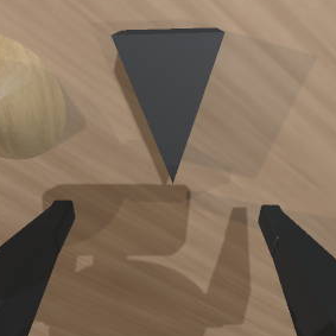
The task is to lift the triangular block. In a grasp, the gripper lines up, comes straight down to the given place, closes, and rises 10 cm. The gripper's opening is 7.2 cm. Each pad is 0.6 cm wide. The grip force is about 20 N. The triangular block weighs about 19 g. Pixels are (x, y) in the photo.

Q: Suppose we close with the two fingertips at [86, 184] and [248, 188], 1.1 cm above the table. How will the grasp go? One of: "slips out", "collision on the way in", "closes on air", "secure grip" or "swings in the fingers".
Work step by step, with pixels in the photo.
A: Way in: clear.
Between the pads: nothing. They close 0.5 cm to the side of it.
Answer: closes on air
